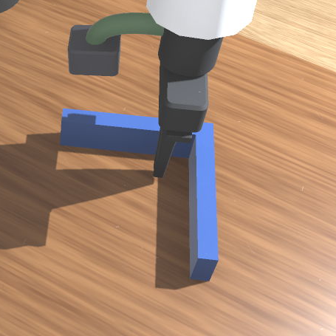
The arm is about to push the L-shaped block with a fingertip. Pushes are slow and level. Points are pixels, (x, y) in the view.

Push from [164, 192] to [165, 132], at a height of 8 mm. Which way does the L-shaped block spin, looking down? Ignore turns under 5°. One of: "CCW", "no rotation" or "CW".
no rotation

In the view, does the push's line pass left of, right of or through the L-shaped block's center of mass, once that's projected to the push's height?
Through it

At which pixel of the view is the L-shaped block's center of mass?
[166, 167]

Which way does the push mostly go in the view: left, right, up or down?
up
